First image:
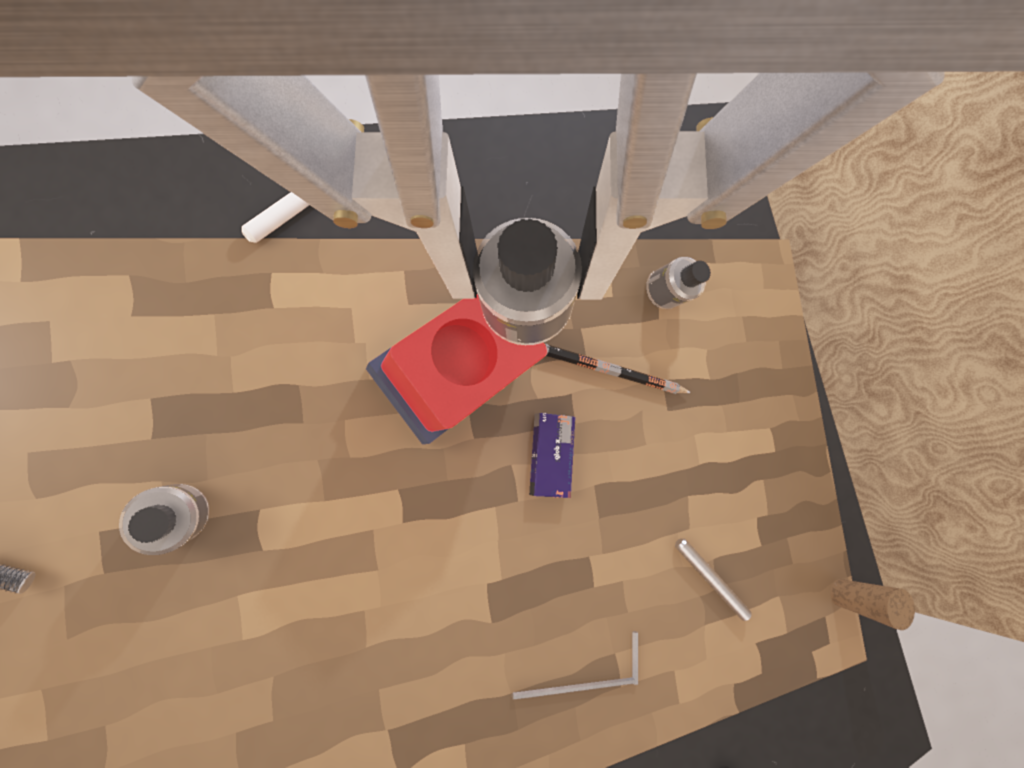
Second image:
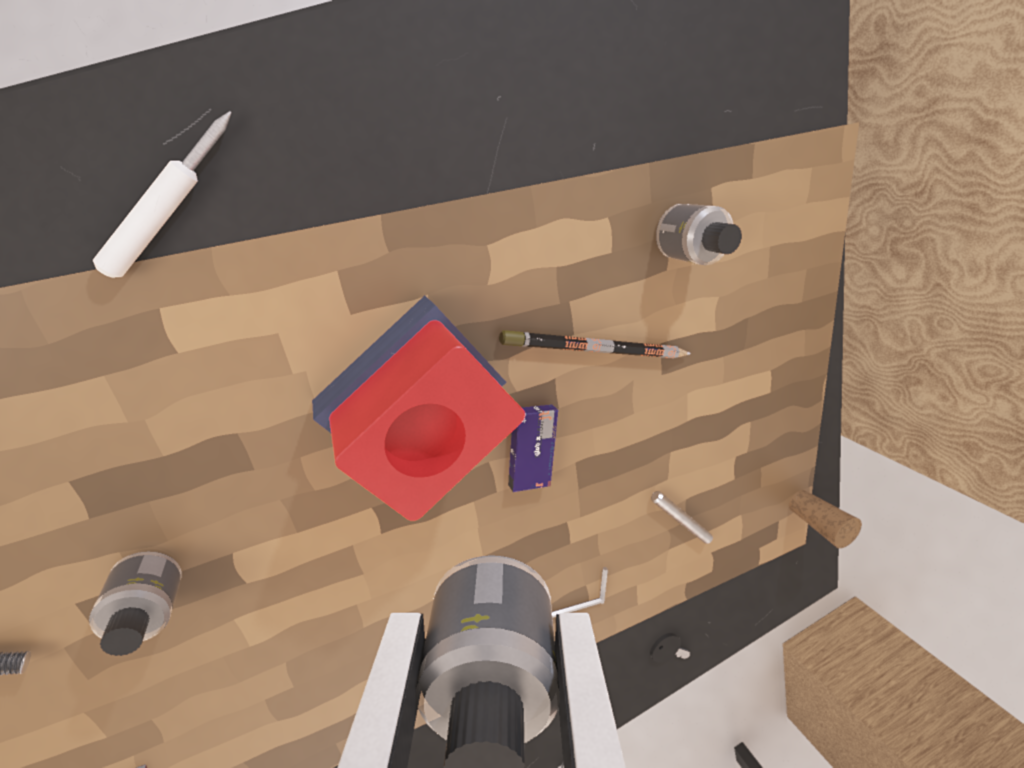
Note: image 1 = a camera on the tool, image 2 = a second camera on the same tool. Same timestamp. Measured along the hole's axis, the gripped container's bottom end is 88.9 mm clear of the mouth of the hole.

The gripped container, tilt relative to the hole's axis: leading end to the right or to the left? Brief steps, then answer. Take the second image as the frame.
Leading end at (492, 597)
30 mm back along its center line: (487, 705)
If it were straight, that would be at (539, 700)
The difference has a component of 50.0 px to the left
At about 5.02 px/mm, that's 50.0 / 5.02 = 10.0 mm
Its rear end leans asin(10.0 / 30) = 19° that way, so its leading end points to the right
Final answer: Right
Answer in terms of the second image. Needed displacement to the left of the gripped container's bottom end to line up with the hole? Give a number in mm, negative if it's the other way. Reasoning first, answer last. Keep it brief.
Leading end at (492, 597), hole at (426, 441)
Gap along the axis ≈ 88.9 mm
Pushed straight in, it lands at (421, 442)
Its miss has a component of 4.8 px to the left
Scale that way ≈ 2.49 px/mm
Offset = 4.8 / 2.49 = 1.9 mm
Final answer: -1.9
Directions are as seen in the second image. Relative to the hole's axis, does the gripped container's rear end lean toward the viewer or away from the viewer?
Toward
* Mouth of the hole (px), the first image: (465, 351)
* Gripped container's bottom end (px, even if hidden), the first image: (526, 302)
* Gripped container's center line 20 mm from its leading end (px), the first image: (527, 280)
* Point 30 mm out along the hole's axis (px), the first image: (482, 339)
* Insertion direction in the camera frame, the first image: [-0.34, 0.12, 0.93]
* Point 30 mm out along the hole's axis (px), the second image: (444, 479)
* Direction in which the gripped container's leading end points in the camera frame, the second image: [0.00, -0.35, 0.94]
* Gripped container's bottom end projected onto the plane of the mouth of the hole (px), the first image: (461, 351)
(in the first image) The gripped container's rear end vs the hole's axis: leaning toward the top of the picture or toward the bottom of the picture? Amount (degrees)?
2° up
